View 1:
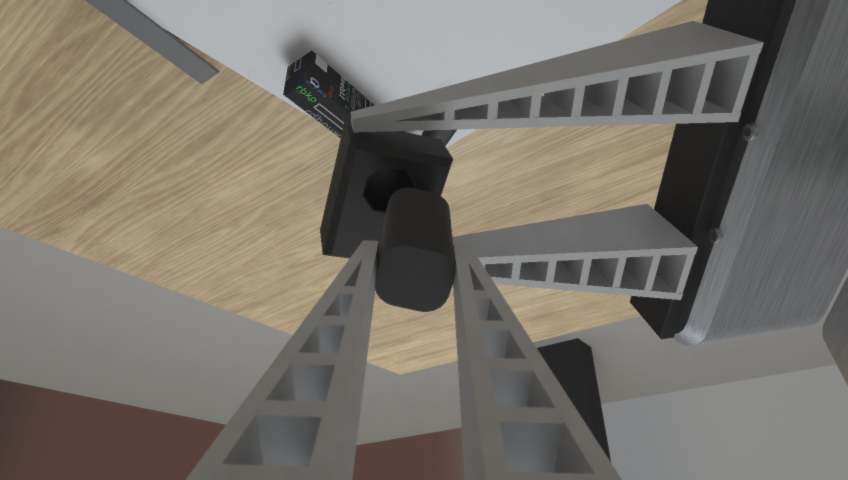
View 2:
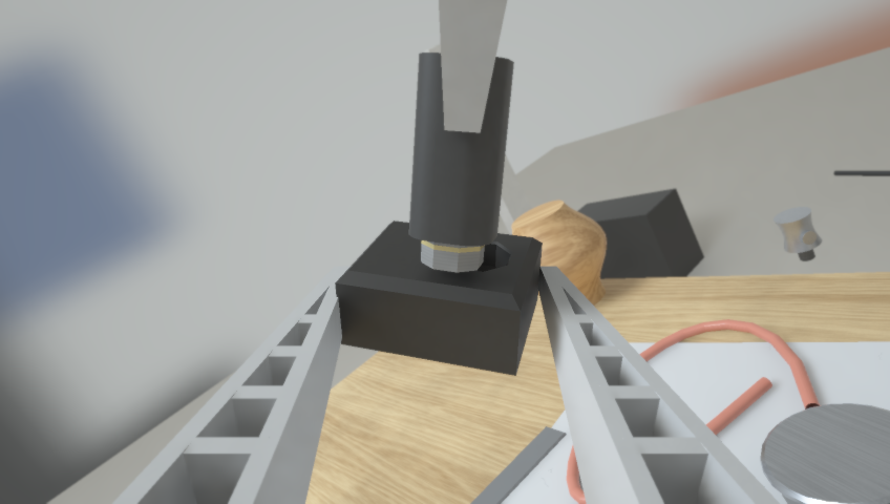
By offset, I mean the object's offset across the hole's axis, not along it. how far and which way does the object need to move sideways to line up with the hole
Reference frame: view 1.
5.2 mm left

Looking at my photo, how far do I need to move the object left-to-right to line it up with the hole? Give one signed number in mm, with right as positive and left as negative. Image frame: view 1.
-5.2 mm

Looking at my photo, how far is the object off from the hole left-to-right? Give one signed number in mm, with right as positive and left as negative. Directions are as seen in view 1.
+5.2 mm

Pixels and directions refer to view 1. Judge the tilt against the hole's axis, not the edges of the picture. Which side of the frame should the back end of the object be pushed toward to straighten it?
Right

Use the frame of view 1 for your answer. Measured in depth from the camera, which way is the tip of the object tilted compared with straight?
Away from the camera

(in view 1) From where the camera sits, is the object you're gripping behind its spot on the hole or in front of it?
Behind

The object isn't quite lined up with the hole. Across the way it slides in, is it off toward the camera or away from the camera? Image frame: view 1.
away
